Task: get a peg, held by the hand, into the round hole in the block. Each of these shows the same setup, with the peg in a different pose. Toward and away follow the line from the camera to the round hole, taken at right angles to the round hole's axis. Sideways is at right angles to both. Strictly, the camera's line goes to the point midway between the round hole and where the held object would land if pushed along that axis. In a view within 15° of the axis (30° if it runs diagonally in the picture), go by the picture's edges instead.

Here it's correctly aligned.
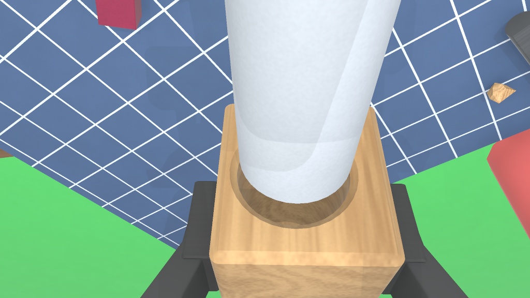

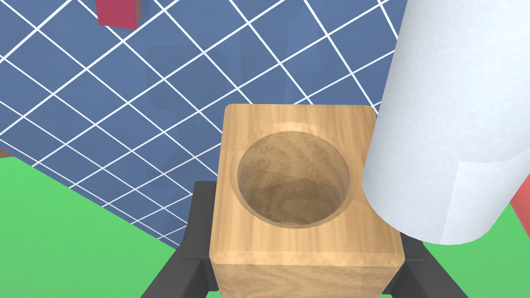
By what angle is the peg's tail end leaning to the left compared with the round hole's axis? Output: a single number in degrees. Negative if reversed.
3
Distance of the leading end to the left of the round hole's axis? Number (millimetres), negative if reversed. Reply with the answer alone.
-33.4

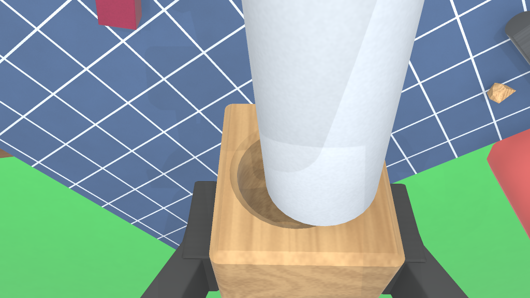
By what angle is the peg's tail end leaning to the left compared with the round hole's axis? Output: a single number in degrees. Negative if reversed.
5
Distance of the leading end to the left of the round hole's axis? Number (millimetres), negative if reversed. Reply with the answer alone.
-7.7

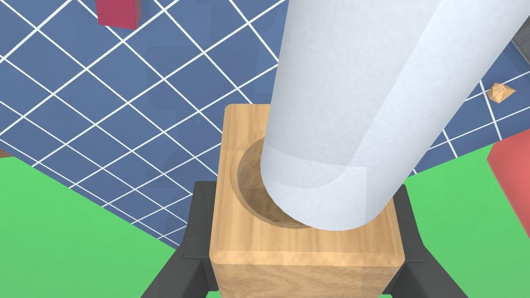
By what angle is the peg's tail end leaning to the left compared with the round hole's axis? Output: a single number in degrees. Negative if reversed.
-7
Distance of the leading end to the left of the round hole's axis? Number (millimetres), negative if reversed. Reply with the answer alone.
-8.0

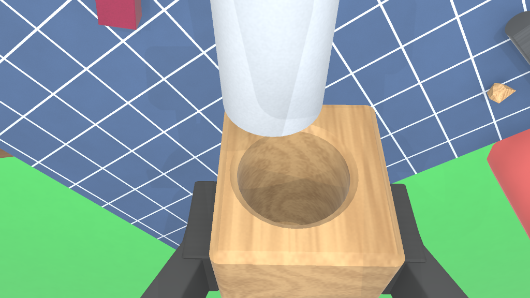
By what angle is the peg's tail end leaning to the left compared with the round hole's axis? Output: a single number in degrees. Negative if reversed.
0
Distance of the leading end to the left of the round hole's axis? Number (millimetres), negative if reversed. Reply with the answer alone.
7.3

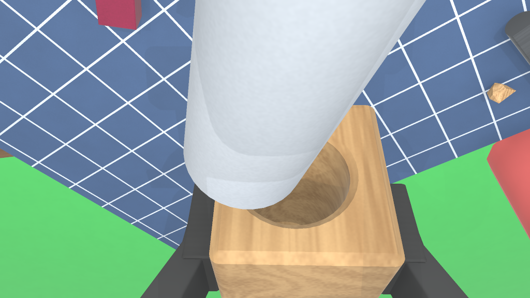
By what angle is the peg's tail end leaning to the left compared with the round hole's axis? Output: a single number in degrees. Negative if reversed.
-13
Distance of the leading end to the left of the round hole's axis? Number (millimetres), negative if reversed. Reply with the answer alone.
13.0

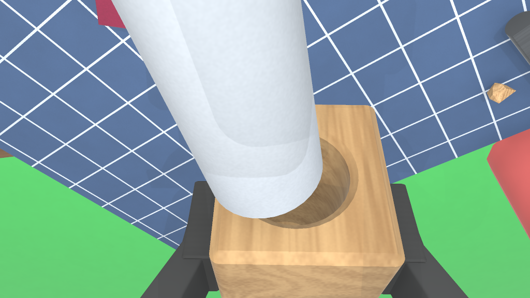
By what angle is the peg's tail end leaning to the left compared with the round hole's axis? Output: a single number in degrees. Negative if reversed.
11
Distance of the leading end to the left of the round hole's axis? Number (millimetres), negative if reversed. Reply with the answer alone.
7.9

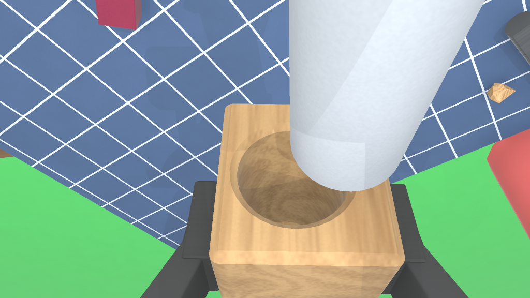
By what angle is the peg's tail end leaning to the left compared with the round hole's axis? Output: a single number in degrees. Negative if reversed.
1
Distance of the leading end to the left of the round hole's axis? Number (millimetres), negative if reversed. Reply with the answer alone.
-12.8
